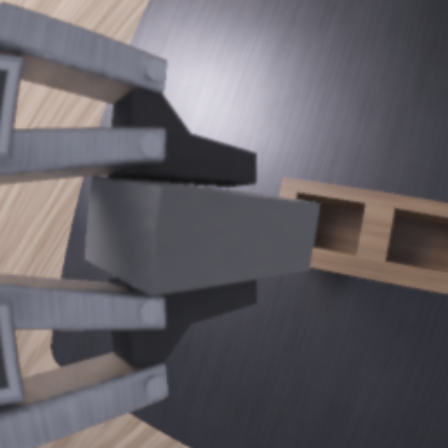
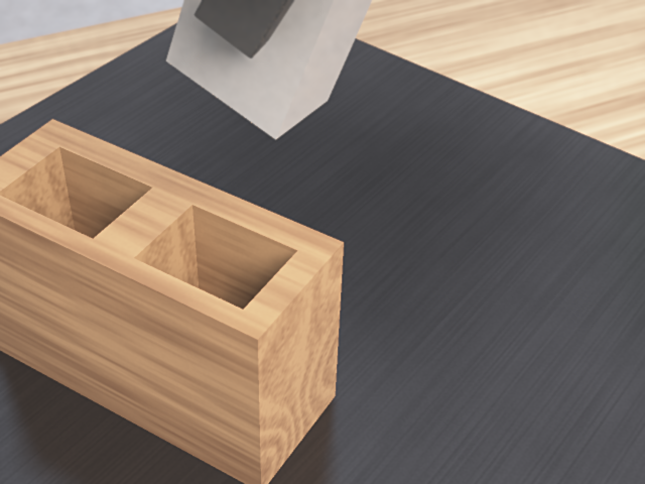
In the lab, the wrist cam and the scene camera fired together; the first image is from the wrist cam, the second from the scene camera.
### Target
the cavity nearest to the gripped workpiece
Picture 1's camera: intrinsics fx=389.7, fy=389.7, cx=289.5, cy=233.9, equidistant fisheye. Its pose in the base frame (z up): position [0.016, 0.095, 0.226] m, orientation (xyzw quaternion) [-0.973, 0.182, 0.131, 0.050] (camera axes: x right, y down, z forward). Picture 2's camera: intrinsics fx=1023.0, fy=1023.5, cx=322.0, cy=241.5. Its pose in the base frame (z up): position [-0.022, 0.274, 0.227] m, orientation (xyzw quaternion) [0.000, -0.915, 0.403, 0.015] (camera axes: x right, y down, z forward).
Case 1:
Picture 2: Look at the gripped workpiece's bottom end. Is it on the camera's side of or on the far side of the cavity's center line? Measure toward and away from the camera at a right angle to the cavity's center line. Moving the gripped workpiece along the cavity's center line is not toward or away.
far side
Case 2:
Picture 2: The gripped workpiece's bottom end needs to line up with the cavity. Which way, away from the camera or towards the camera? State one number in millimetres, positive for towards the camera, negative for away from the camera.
1.5
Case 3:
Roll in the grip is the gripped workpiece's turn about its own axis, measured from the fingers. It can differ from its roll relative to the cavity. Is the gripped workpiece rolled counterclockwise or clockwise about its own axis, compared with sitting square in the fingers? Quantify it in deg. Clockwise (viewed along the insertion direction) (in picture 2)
clockwise, 10°
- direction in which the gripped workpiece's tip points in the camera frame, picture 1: [0.55, -0.01, 0.83]
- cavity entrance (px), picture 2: [216, 254]
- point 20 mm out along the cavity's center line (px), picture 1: [315, 218]
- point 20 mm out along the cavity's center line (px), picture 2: [212, 180]
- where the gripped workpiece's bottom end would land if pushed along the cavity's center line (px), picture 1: [310, 235]
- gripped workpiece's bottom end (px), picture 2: [248, 82]
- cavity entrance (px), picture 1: [326, 223]
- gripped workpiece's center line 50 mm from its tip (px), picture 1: [125, 229]
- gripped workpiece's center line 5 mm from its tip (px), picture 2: [255, 61]
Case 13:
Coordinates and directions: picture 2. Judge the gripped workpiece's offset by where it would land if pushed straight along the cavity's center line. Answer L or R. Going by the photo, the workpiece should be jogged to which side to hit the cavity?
L
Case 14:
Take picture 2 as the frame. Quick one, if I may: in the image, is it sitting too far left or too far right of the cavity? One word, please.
right
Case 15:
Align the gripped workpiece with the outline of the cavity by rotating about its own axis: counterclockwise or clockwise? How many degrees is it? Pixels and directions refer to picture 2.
counterclockwise, 1°
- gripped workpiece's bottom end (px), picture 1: [277, 228]
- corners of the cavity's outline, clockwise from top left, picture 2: [133, 258], [192, 204], [297, 250], [243, 309]
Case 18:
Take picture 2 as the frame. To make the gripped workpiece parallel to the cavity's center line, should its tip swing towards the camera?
yes
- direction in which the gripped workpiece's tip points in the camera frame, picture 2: [-0.33, 0.66, 0.68]
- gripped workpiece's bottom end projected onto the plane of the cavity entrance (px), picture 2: [252, 248]
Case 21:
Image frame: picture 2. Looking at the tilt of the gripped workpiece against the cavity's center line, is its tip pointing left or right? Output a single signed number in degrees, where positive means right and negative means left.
-17
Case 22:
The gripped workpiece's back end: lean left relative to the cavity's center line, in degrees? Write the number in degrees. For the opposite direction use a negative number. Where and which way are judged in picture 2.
-17
